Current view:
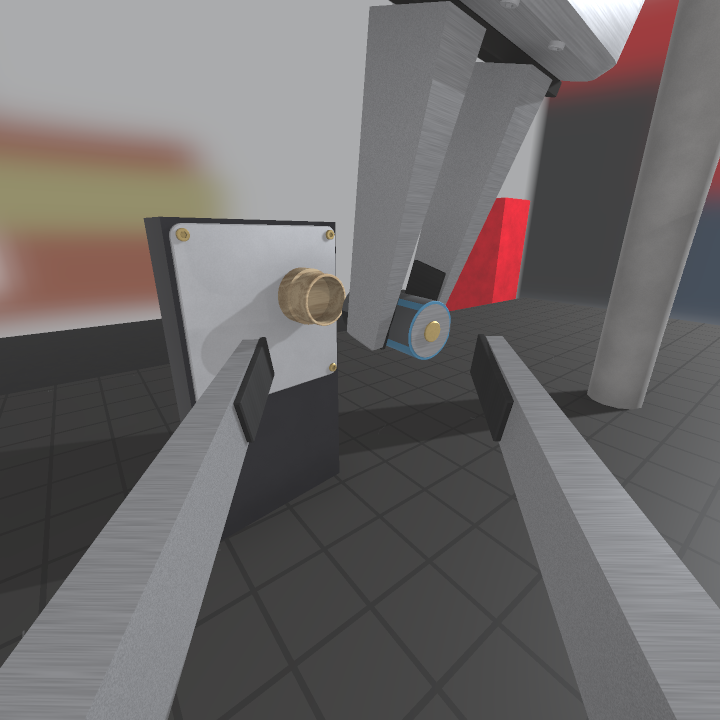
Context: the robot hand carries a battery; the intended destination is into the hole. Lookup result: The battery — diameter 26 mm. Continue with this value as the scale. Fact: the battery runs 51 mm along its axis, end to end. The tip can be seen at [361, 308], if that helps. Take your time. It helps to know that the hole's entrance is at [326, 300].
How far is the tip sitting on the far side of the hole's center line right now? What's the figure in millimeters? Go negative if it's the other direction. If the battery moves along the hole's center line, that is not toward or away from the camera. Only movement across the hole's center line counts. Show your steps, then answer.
Tip at [361, 308], hole at [326, 300]
Gap along the axis ≈ 35.9 mm
Pushed straight in, it lands at [320, 300]
Its miss has a component of 6.7 px towards the camera
Scale that way ≈ 1.29 px/mm
Offset = 6.7 / 1.29 = 5.2 mm
Final answer: -5.2
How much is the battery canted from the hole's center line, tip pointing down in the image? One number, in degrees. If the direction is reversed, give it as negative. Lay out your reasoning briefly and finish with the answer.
Tip at [361, 308]
50 mm back along its center line: [431, 331]
If it were straight, that would be at [441, 325]
The difference has a component of 7.5 px down in the image
At about 2.33 px/mm, that's 7.5 / 2.33 = 3.2 mm
Its tail end leans asin(3.2 / 50) = 4° that way, so its tip points up in the image
Final answer: -4
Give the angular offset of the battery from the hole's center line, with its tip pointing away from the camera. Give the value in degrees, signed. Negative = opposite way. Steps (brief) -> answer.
If it were straight, the battery would be seen about 46° from end-on
It's seen about 39° from end-on
Its tail end leans 46 - 39 = 7° towards the camera, so its tip points away from the camera
Final answer: 7
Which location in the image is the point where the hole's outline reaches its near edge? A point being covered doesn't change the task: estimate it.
[308, 296]
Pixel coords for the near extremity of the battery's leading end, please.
[342, 304]
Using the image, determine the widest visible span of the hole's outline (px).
47
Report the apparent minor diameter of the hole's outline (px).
36
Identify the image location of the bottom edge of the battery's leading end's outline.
[356, 332]
